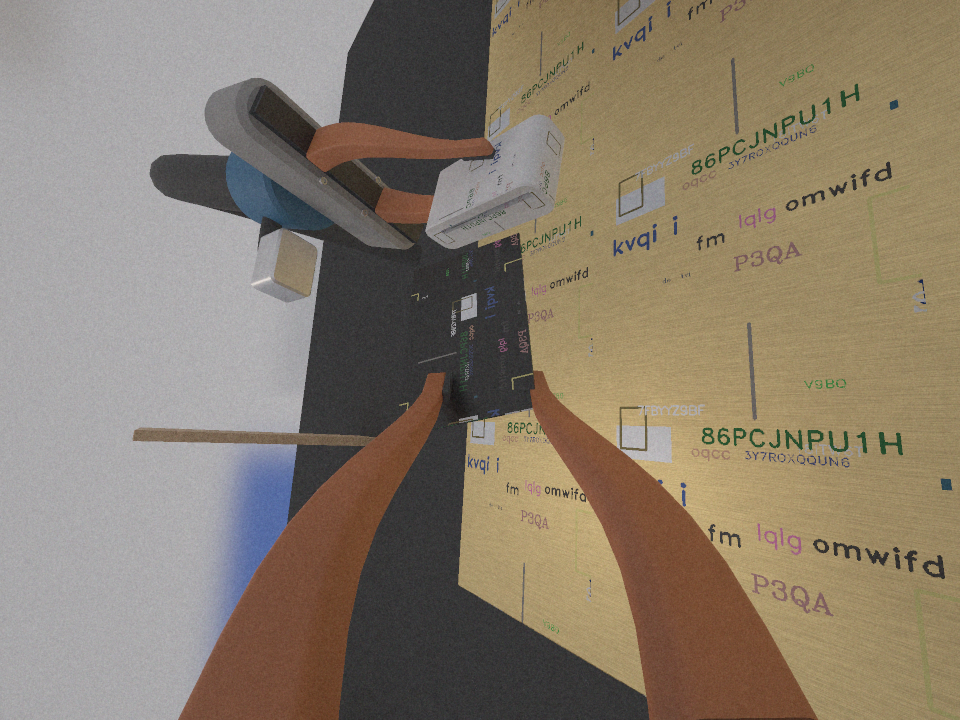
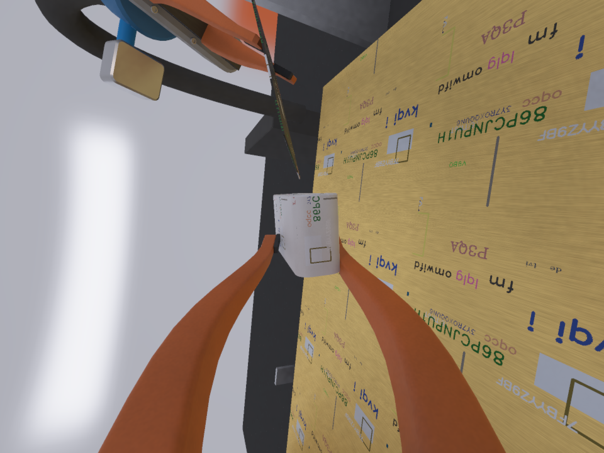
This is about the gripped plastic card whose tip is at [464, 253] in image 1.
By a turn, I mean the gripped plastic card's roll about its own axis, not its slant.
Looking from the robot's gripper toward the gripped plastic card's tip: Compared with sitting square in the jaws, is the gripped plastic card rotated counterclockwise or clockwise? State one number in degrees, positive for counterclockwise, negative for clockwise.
23
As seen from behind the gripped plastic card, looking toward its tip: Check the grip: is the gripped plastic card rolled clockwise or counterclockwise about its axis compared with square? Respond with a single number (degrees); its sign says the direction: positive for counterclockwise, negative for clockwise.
23
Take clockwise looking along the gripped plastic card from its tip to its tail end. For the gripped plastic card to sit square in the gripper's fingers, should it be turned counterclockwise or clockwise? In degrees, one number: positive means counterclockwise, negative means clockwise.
23
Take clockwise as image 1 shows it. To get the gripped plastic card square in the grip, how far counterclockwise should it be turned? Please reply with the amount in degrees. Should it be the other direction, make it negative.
-23
